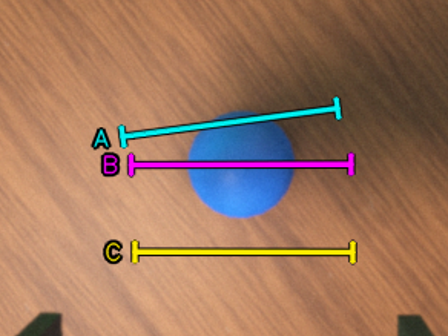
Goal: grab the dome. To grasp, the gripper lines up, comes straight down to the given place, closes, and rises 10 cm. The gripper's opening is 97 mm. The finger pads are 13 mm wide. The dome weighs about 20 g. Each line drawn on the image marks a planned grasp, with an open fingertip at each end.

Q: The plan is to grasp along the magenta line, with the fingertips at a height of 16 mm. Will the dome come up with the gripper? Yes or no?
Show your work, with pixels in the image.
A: Open fingertips: (131, 165) and (351, 164)
Way in: clear.
The fingers overlap it by 9 mm from their tips.
They meet a corner or a slope.
That's too steep for friction to hold.
Answer: No
